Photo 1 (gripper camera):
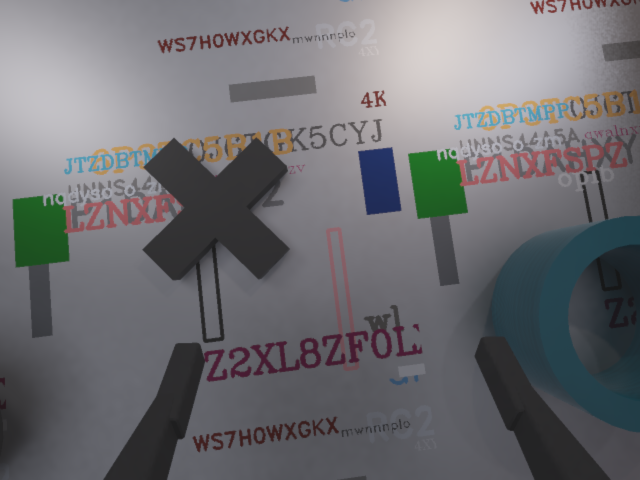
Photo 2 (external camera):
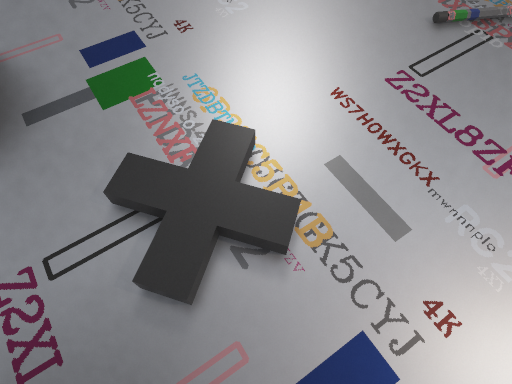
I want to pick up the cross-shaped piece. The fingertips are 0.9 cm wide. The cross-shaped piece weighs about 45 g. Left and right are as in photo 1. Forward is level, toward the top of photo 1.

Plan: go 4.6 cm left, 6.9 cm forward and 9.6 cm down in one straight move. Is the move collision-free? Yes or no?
No
